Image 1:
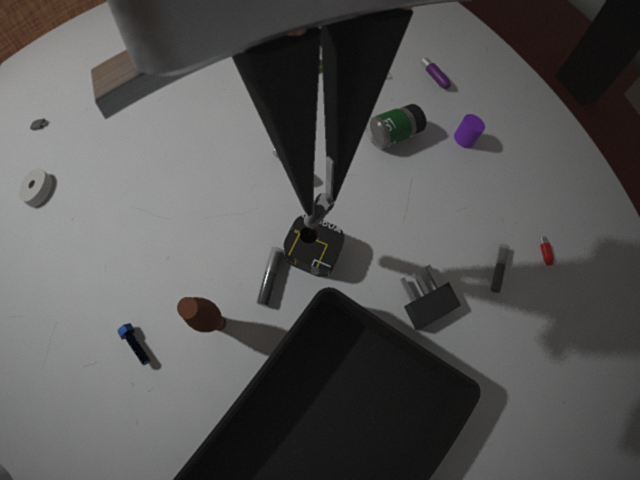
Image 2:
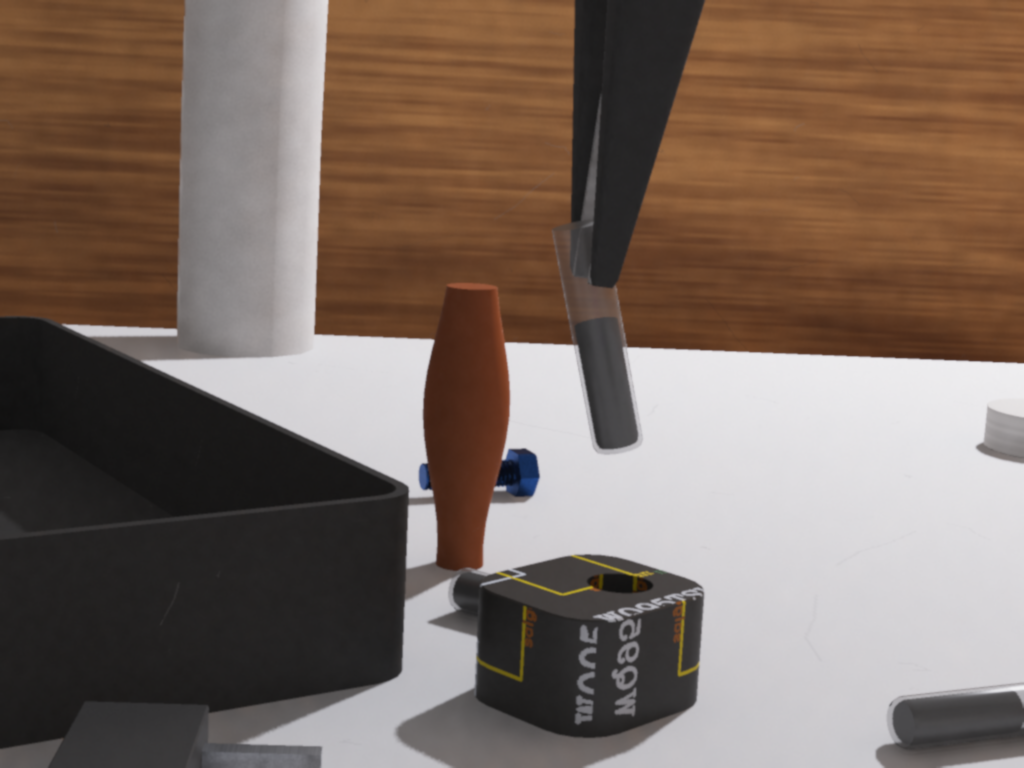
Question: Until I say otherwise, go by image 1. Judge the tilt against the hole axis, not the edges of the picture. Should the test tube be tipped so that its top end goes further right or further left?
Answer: left
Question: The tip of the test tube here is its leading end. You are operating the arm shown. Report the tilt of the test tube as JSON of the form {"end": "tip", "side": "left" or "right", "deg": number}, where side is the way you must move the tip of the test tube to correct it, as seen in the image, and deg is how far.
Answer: {"end": "tip", "side": "right", "deg": 8}
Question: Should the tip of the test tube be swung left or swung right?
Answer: It should be swung right.
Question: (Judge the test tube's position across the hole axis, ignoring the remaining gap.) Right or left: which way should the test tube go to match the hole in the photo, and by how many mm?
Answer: Left, 1.2 mm
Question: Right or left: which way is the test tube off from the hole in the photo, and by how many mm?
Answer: Right, 1.2 mm
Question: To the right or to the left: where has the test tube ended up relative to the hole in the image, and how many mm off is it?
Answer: To the right, 1.2 mm
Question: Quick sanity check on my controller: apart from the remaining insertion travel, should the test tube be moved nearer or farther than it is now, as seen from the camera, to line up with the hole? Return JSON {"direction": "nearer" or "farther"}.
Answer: {"direction": "farther"}
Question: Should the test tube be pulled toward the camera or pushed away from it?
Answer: pushed
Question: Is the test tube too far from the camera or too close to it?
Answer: Too close to the camera, by 1.5 mm.
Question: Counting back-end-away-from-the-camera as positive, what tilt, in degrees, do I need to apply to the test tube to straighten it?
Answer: 12 degrees
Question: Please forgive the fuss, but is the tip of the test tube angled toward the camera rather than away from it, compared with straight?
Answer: No
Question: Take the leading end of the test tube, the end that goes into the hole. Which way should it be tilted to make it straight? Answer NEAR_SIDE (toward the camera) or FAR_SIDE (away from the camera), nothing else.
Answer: NEAR_SIDE
